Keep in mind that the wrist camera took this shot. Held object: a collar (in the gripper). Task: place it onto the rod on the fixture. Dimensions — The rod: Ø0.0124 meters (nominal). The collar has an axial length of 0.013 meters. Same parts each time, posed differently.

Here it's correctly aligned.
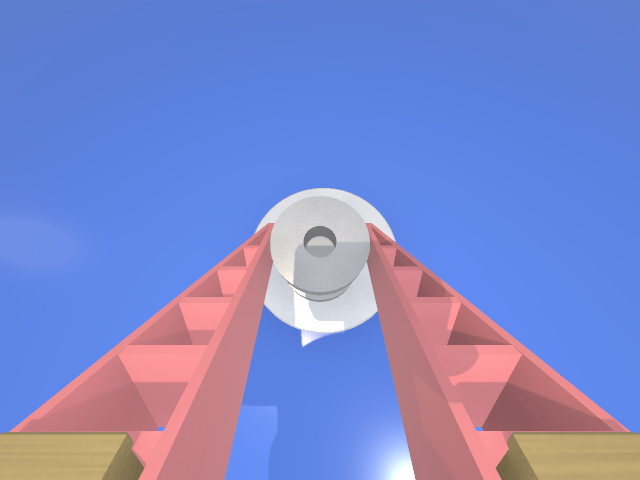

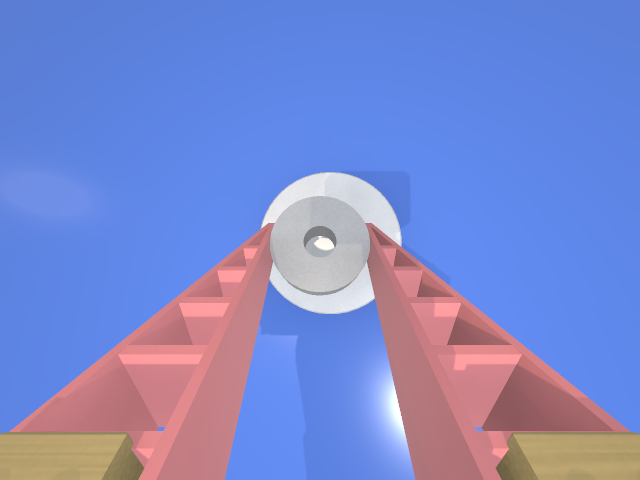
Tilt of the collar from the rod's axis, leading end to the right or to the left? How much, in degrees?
2 deg left
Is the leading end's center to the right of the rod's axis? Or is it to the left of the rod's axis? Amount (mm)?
1.9 mm left
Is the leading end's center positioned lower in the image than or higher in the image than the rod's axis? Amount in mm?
0.2 mm higher
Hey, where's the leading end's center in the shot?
[320, 249]
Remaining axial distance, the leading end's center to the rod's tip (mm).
Unclear when looking along the axis: about 0 to 14 mm. A look from the side would settle it.

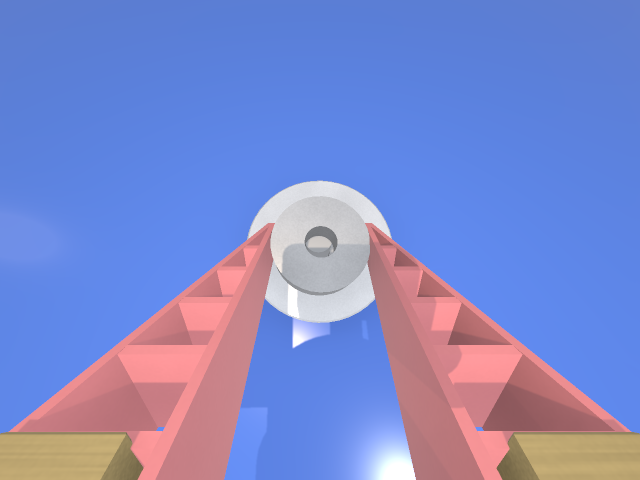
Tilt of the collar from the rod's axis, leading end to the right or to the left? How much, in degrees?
2 deg left
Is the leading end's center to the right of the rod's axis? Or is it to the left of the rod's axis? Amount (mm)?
0.8 mm right
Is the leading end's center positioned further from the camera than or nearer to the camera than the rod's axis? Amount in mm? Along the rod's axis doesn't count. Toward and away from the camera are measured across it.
5.3 mm nearer
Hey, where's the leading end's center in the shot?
[318, 249]
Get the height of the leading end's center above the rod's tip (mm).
0.9

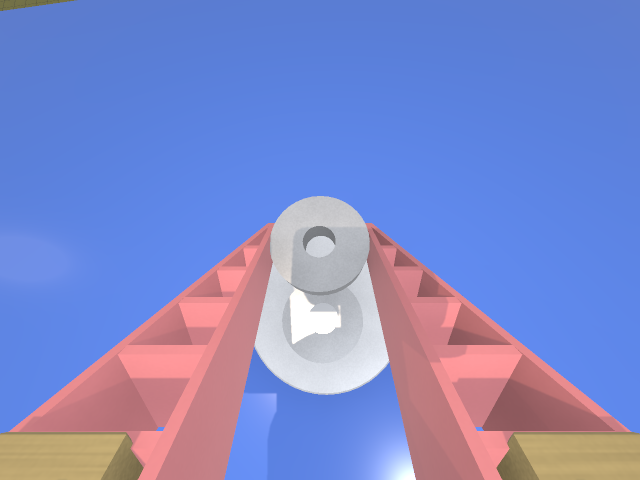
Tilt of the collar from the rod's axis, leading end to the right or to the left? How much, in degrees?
3 deg right
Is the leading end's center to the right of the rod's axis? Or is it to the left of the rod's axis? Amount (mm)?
0.9 mm left
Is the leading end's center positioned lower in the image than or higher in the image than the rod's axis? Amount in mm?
29.0 mm higher
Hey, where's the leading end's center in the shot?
[320, 249]
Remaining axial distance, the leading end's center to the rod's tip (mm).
Unclear when looking along the axis: about 0 to 7 mm. A look from the side would settle it.

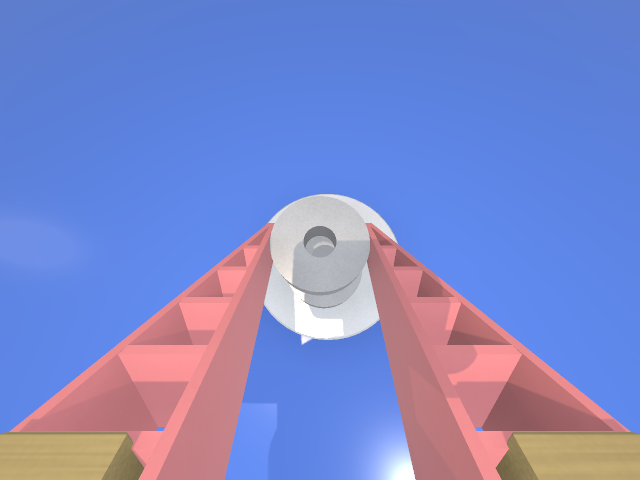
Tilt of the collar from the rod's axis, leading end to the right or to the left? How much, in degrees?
0 deg
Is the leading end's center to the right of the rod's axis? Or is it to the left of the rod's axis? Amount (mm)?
2.2 mm left
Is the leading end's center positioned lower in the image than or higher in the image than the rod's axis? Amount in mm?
3.3 mm higher
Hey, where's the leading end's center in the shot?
[320, 249]
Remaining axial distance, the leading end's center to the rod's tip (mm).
Unclear when looking along the axis: about 0 to 8 mm. A look from the side would settle it.

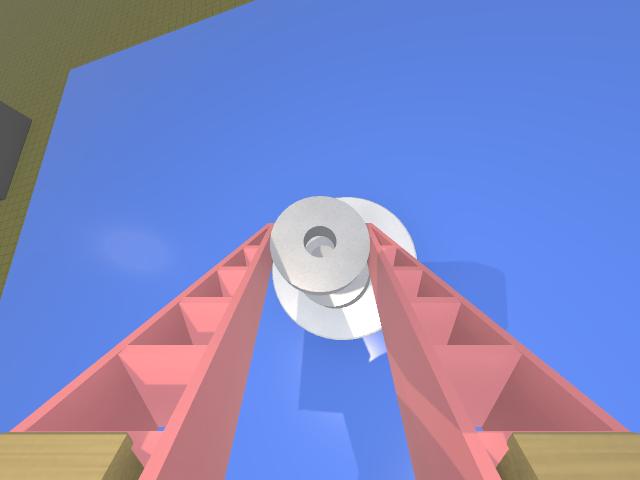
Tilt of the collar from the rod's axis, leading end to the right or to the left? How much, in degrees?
13 deg left
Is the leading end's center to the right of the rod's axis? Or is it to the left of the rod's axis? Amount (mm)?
0.1 mm right
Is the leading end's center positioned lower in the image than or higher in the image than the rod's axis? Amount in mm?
1.9 mm higher
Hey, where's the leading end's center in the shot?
[320, 249]
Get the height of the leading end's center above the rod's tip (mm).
6.6

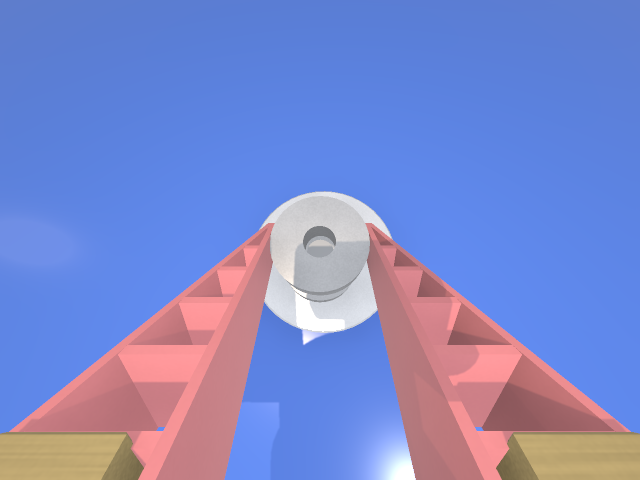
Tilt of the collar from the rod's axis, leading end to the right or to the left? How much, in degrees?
2 deg right
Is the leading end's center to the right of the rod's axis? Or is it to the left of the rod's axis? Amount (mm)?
0.0 mm
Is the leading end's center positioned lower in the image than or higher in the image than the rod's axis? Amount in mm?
0.1 mm lower
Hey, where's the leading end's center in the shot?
[320, 249]
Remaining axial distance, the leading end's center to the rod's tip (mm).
Unclear when looking along the axis: about 0 to 11 mm. A look from the side would settle it.

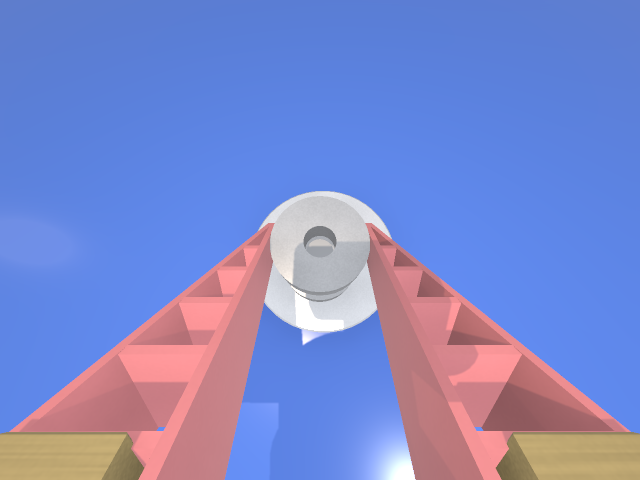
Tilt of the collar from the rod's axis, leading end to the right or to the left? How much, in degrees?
0 deg
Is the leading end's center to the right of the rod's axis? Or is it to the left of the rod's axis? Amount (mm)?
0.0 mm
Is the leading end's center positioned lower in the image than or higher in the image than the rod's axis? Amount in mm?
0.3 mm lower
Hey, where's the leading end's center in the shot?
[320, 249]
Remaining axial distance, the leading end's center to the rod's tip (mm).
Unclear when looking along the axis: about 0 to 11 mm. A look from the side would settle it.
